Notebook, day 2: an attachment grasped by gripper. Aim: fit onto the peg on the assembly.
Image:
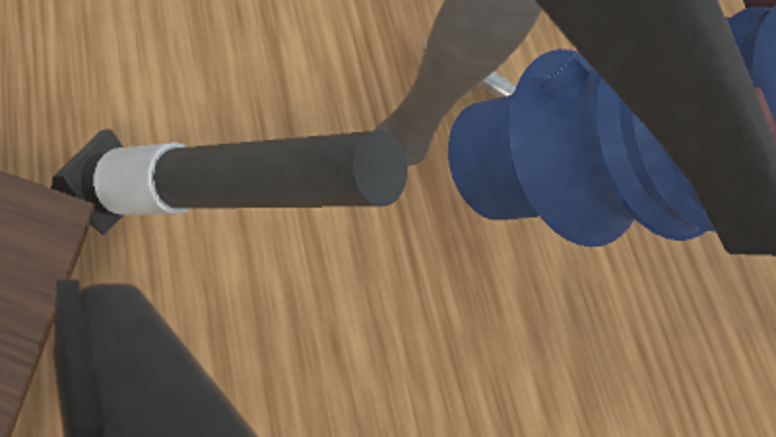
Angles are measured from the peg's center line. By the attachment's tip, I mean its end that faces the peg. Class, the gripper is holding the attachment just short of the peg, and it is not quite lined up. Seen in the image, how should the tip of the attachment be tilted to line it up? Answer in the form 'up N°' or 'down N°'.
up 5°
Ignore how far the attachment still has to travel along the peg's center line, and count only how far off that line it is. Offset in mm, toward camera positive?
-6.2 mm
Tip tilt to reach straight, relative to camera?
3° toward the camera.
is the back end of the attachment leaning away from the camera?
no
